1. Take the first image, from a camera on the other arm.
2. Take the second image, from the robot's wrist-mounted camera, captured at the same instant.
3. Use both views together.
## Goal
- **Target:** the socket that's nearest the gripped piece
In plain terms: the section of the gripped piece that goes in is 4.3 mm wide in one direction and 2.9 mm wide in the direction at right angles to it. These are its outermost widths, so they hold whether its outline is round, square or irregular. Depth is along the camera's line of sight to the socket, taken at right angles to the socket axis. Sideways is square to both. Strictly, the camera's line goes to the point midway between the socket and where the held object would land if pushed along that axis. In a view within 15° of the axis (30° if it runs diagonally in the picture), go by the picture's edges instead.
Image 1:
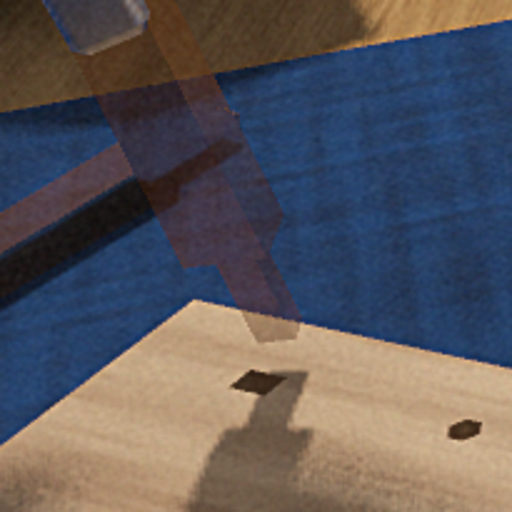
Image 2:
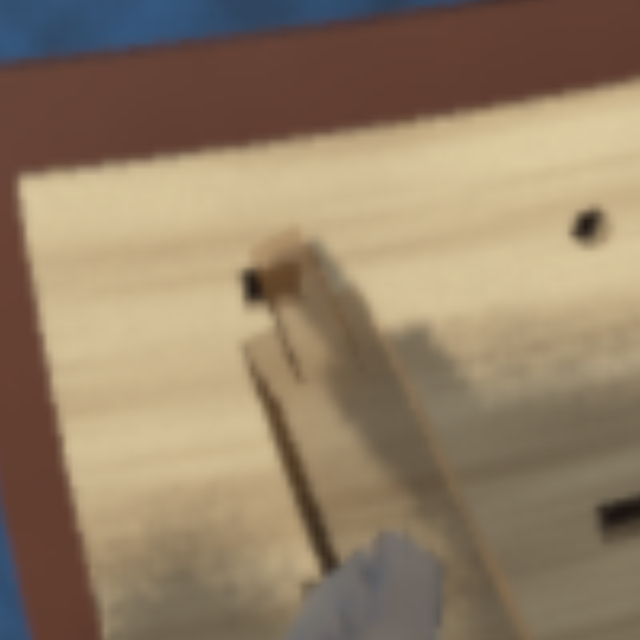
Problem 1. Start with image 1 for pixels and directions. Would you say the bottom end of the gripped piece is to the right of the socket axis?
Yes
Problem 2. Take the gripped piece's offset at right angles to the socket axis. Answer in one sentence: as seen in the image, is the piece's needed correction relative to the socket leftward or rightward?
Its needed correction is leftward.
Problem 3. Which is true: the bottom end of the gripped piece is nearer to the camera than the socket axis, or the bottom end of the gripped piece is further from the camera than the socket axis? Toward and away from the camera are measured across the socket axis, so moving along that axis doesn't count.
Further
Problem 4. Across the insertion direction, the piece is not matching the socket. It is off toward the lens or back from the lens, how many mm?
Back from the lens, 2.3 mm.
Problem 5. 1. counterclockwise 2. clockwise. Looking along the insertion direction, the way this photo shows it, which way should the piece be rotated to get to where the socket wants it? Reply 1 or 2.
2
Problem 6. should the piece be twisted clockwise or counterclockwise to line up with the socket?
clockwise
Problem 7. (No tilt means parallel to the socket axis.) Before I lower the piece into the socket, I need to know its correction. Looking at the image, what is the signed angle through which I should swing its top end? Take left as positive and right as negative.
-11°
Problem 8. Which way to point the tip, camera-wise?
Toward the camera.
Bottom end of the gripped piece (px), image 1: (280, 331)
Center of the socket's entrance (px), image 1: (257, 382)
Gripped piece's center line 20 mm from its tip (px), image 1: (212, 199)
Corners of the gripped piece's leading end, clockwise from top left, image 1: (265, 323), (303, 319), (296, 339), (257, 344)
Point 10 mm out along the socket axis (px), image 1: (241, 301)
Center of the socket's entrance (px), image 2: (273, 287)
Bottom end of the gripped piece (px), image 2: (281, 251)
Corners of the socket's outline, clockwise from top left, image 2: (239, 271), (300, 261), (306, 303), (246, 312)
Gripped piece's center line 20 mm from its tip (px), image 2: (337, 393)
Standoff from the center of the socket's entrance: 4.0 mm
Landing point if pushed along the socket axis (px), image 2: (273, 239)
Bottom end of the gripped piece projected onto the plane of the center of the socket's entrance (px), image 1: (286, 363)
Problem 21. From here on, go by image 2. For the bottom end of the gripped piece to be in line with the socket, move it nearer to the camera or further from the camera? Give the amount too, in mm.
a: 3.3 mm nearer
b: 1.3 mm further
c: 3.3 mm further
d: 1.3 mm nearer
c
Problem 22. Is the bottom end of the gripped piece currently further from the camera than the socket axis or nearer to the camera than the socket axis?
Nearer
